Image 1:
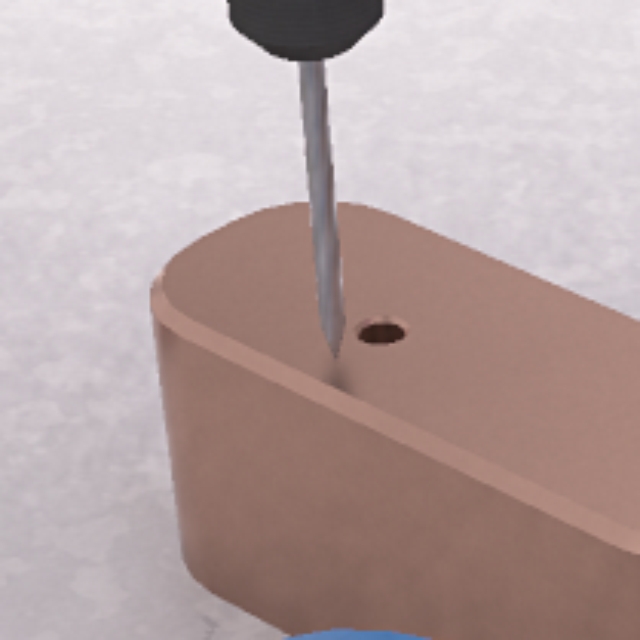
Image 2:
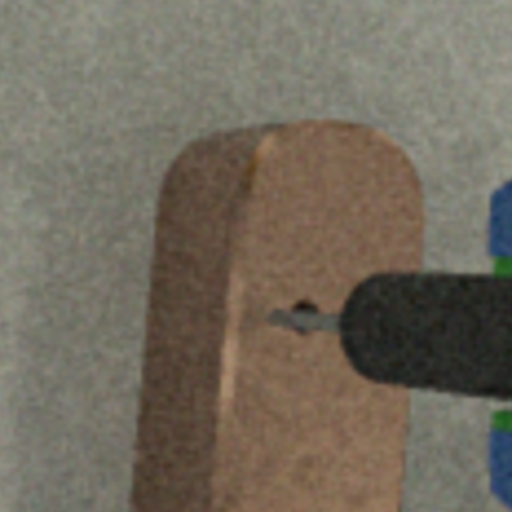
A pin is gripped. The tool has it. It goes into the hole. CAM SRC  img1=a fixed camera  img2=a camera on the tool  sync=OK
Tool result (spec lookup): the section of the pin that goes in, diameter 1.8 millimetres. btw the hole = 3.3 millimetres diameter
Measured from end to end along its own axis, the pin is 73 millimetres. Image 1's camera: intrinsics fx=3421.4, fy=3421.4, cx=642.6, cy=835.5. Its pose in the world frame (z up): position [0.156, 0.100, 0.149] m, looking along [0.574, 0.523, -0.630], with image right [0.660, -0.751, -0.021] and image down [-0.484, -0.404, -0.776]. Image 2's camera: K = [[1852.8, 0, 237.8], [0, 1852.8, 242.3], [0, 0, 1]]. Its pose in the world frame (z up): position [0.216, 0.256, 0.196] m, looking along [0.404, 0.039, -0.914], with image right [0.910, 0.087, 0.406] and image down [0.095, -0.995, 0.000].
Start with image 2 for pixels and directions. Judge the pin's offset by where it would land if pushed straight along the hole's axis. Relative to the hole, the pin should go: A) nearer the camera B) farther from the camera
B
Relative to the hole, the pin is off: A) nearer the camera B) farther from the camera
A
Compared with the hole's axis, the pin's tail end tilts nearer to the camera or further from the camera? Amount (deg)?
further, 1 degree
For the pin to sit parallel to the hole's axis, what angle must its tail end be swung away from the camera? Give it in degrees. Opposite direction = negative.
-1
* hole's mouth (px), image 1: [381, 330]
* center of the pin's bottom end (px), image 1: [335, 358]
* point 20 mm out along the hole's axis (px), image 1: [361, 72]
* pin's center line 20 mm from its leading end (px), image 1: [314, 97]
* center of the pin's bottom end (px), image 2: [264, 317]
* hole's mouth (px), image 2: [307, 317]
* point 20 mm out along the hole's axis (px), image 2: [400, 325]
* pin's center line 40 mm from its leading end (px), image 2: [471, 334]
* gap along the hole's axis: 0.2 mm
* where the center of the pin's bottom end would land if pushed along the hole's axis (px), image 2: [263, 317]
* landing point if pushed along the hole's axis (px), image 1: [335, 359]
